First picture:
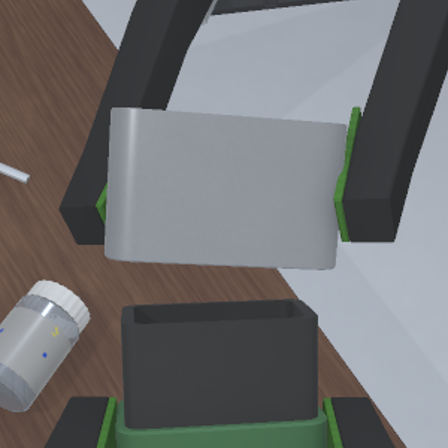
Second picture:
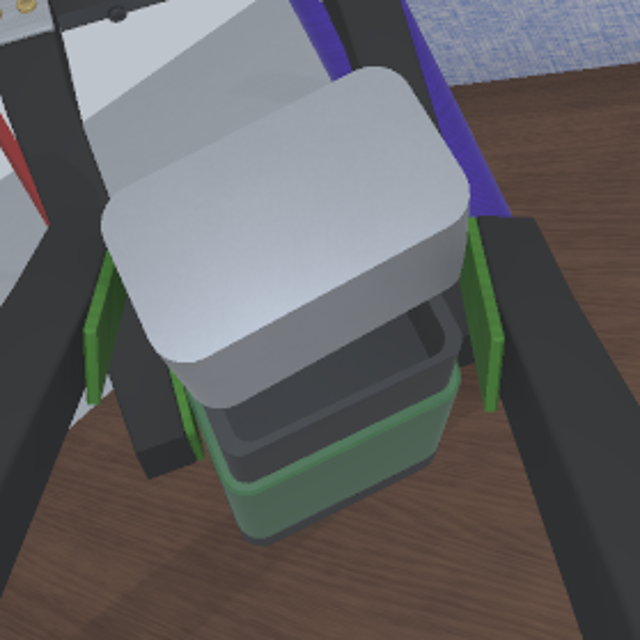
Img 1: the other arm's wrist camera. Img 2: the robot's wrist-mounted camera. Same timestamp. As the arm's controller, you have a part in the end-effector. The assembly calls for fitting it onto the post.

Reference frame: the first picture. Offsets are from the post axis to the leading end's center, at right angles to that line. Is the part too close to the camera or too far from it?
Too close

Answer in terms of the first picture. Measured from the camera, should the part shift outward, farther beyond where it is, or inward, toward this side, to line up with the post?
Outward

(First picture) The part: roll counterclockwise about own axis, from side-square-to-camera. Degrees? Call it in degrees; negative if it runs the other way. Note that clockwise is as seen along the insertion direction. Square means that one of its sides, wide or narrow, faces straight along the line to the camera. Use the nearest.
9

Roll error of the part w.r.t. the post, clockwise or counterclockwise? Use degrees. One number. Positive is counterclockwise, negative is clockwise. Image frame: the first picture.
3

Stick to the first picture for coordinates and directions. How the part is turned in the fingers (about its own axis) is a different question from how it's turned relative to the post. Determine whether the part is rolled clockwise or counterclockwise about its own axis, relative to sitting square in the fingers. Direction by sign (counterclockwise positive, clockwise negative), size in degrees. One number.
28

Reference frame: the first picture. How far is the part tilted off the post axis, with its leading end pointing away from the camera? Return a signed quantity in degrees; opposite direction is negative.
0
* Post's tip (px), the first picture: [216, 311]
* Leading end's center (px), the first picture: [216, 256]
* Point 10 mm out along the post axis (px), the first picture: [215, 267]
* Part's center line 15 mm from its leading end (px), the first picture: [221, 186]
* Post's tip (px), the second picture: [322, 341]
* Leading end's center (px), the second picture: [304, 271]
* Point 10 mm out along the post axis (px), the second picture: [322, 323]
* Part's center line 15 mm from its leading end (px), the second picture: [295, 240]
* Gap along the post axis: 13.4 mm
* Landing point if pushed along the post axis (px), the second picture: [306, 298]
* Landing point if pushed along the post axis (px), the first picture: [217, 318]

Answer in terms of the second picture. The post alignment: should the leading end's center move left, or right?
Right

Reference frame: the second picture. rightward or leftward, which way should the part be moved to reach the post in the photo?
rightward

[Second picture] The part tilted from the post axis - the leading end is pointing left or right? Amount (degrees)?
5° right

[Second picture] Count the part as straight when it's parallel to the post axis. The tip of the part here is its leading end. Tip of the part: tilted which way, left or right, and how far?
5° to the right

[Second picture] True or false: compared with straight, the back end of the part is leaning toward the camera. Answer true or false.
true

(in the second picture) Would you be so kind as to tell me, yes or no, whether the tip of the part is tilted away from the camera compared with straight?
Yes
